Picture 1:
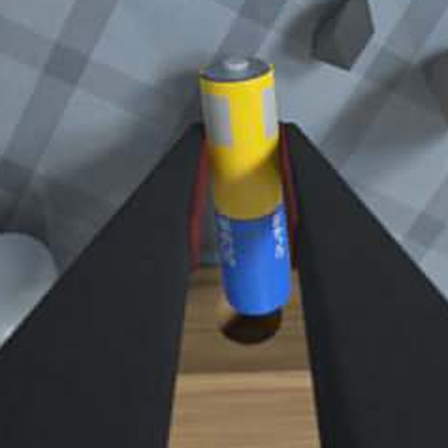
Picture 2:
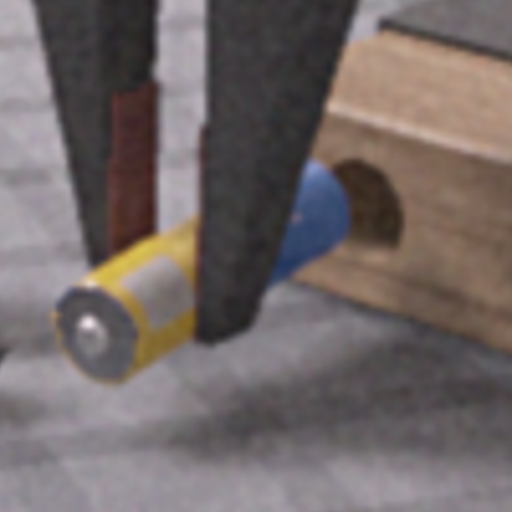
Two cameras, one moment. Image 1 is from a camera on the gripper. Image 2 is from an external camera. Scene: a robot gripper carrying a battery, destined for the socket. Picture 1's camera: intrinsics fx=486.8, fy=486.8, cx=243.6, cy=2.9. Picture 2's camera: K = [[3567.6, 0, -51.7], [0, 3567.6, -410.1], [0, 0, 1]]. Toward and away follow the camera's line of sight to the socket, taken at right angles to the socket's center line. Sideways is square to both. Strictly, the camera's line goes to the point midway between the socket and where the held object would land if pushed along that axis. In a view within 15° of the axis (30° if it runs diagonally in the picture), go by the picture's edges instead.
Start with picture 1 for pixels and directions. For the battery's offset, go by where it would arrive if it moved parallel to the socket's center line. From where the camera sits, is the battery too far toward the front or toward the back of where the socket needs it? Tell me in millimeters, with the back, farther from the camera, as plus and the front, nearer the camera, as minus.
-3.0 mm
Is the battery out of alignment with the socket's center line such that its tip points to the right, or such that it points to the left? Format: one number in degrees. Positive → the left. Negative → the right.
-5.4
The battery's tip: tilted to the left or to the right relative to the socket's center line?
Right
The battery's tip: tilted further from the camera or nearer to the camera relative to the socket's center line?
Nearer
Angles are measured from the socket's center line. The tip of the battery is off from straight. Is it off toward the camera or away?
toward
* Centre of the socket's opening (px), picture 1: [248, 313]
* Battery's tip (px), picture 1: [257, 288]
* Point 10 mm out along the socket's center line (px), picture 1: [248, 277]
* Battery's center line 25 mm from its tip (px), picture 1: [247, 183]
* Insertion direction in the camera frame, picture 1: [0.00, 0.97, 0.26]
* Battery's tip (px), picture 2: [308, 205]
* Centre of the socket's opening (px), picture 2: [362, 210]
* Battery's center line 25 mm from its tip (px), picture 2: [206, 268]
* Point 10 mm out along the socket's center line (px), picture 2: [318, 228]
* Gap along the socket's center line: 10.0 mm
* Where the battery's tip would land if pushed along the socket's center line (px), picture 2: [352, 187]
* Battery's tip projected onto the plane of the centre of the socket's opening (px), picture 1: [257, 325]
